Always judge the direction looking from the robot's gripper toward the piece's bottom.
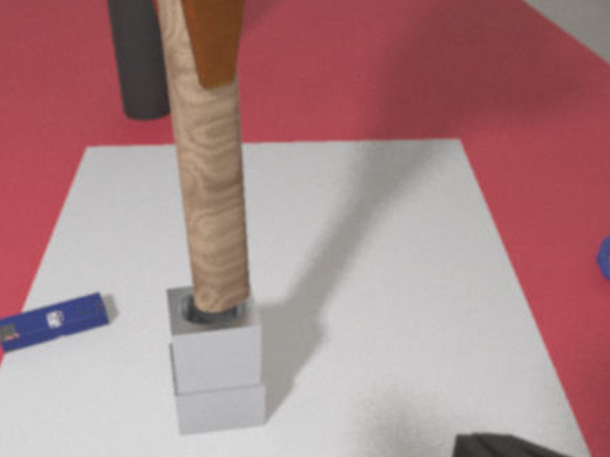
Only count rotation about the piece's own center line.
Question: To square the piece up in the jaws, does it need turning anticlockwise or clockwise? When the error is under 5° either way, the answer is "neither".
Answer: clockwise
